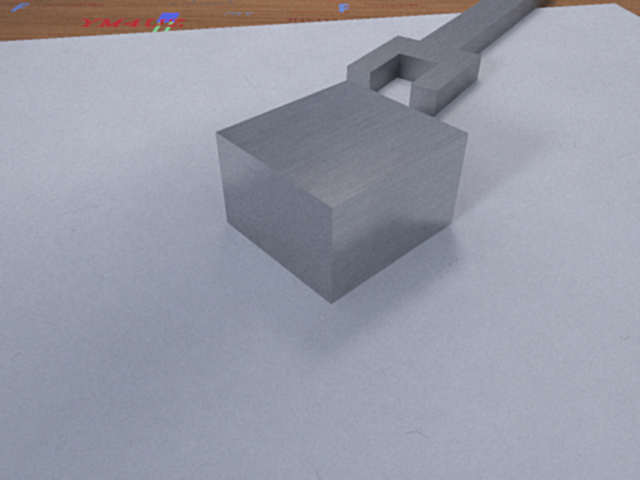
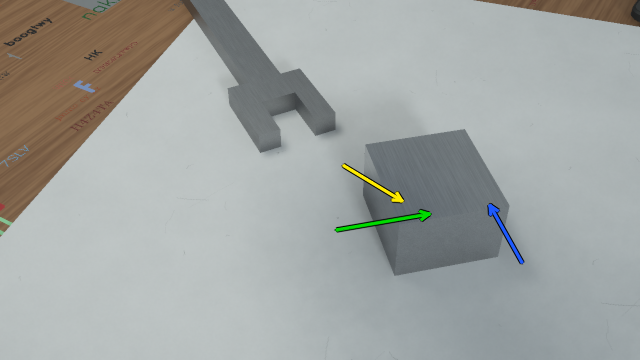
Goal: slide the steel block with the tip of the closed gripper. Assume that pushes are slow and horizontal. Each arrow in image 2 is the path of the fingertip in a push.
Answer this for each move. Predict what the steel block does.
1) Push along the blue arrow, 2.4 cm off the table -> It slides, and turns counterclockwise by about 20° (seen from above).
